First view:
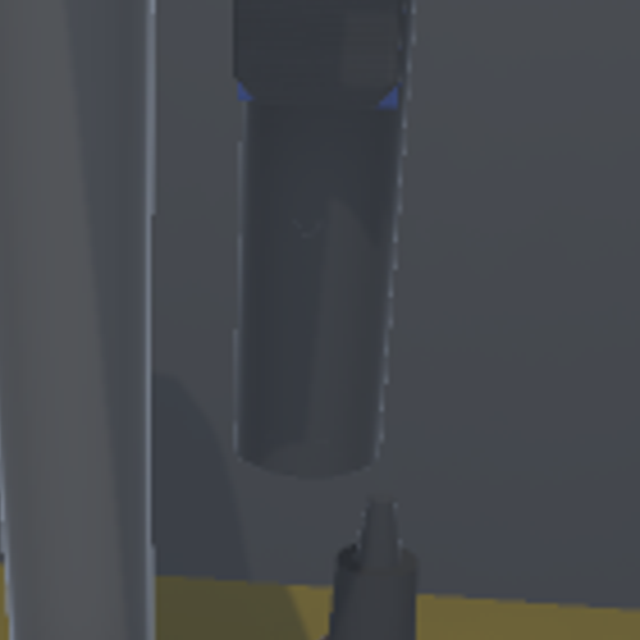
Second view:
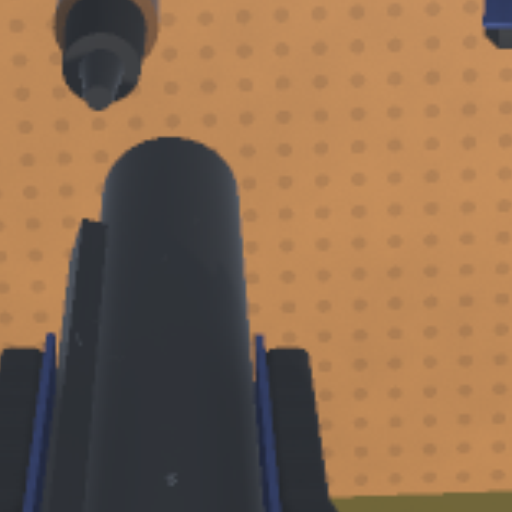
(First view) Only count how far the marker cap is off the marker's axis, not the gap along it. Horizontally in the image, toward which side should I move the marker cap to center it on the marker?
The right.
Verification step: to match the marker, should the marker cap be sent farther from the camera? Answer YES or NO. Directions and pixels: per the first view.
YES
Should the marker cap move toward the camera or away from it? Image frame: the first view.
away
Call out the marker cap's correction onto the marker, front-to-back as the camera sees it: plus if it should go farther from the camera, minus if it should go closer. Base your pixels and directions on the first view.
+7 mm
